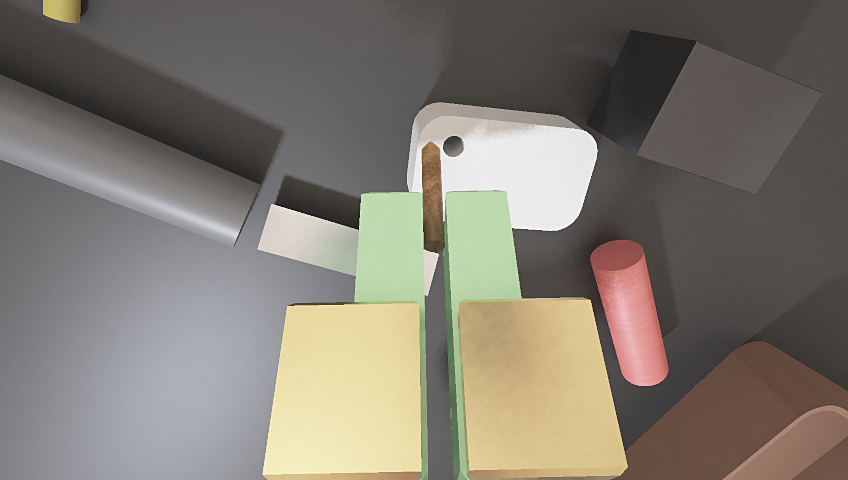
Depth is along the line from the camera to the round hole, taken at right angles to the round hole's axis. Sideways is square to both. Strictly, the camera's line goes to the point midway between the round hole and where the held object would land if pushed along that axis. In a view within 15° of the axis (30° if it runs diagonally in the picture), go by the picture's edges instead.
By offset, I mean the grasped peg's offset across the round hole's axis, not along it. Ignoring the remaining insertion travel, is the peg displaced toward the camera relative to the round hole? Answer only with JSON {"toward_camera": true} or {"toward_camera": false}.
{"toward_camera": true}
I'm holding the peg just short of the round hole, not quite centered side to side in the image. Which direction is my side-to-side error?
Leftward.
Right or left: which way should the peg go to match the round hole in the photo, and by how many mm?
Right, 5.3 mm
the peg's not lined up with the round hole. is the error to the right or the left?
to the left
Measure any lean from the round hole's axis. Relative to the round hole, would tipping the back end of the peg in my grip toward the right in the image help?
Yes
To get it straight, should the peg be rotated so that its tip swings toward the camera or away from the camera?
Away from the camera
